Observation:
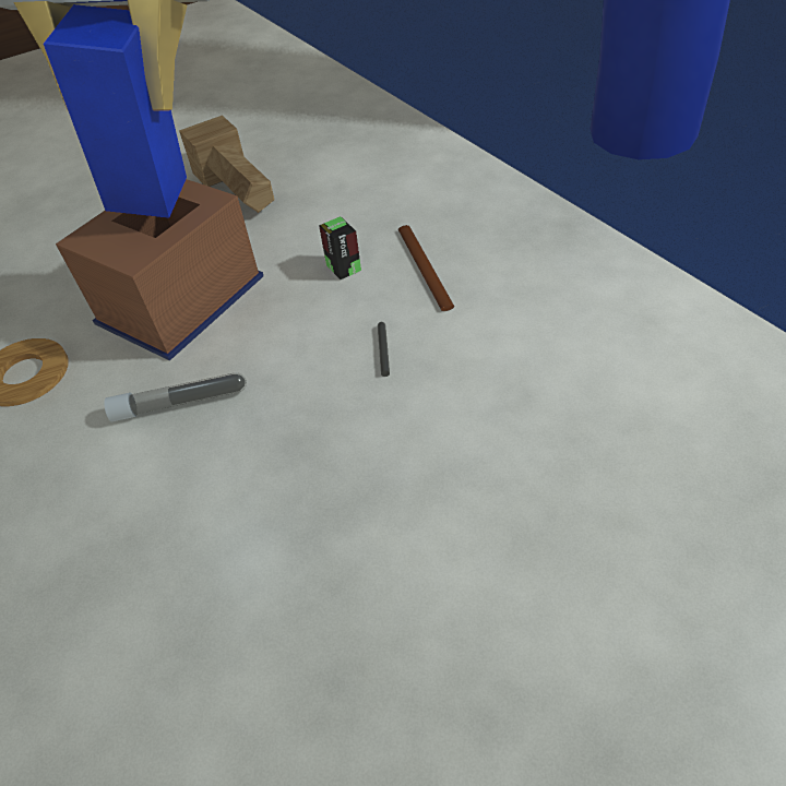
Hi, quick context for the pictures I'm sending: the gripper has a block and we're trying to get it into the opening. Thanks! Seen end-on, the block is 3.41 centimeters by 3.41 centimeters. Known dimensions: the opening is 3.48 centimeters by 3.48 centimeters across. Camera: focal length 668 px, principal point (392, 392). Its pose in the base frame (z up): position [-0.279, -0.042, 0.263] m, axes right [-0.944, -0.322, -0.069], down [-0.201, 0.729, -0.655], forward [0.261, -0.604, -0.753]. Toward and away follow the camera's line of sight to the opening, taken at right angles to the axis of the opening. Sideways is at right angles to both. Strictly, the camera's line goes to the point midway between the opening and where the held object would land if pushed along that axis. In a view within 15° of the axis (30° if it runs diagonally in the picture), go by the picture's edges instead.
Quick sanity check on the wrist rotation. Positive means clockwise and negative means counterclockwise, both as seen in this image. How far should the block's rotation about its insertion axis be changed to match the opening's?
27°
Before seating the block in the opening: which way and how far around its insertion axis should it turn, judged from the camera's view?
clockwise 27°
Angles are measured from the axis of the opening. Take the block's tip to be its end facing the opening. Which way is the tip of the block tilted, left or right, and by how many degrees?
Left, 4 degrees
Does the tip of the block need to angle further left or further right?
Further right
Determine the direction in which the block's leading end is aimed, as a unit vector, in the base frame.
[0.15, -0.06, -0.99]
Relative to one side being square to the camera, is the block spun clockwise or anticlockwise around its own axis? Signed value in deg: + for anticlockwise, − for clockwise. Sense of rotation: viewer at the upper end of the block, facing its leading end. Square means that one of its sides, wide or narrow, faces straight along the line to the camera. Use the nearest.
-28
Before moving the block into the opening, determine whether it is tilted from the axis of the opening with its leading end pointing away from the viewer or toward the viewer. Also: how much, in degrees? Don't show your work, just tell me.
Away, 8 degrees
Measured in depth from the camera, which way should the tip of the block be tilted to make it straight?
Toward the camera
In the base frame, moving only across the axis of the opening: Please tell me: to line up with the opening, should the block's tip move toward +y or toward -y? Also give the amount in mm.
-y, 0.1 mm
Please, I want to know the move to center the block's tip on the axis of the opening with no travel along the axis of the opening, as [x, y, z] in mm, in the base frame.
[-1.0, -0.1, 0.0]
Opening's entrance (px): (156, 212)
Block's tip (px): (147, 194)
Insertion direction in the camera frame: [0.07, 0.65, 0.75]
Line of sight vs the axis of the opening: 60 degrees
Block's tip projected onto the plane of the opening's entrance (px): (154, 212)
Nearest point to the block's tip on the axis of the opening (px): (149, 195)
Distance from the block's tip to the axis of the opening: 1.0 mm
